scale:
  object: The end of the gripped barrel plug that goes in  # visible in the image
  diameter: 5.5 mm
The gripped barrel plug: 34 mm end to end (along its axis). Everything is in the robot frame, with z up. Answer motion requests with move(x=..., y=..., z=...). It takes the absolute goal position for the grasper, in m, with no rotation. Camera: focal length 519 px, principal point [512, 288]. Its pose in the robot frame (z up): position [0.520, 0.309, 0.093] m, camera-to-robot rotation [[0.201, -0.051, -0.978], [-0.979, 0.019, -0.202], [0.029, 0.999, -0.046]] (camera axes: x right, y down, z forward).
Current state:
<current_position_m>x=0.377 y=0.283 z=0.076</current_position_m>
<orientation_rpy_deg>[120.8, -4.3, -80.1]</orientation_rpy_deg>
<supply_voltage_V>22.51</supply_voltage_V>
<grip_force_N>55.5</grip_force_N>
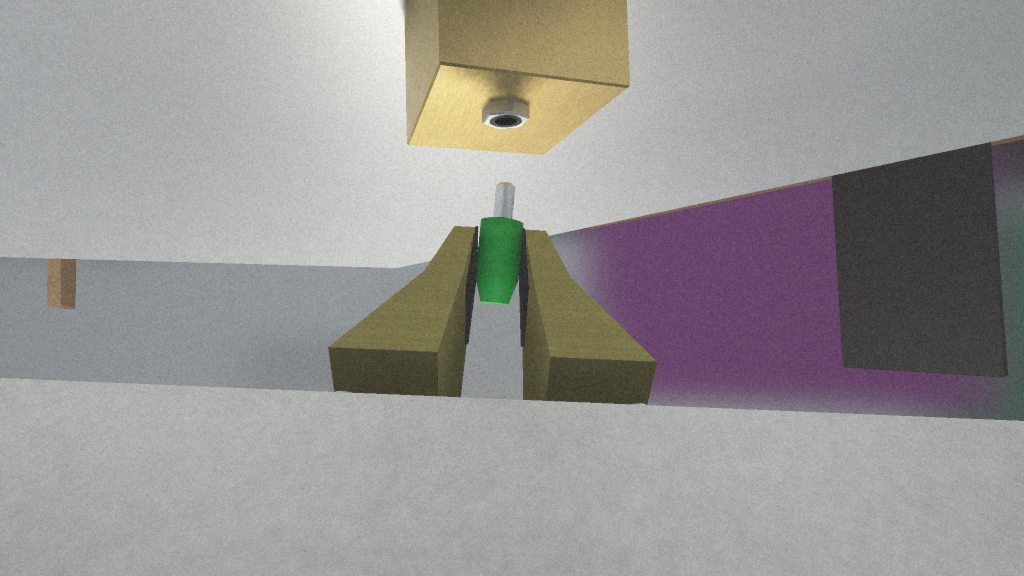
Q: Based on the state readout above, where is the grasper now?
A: x=0.377 y=0.283 z=0.076
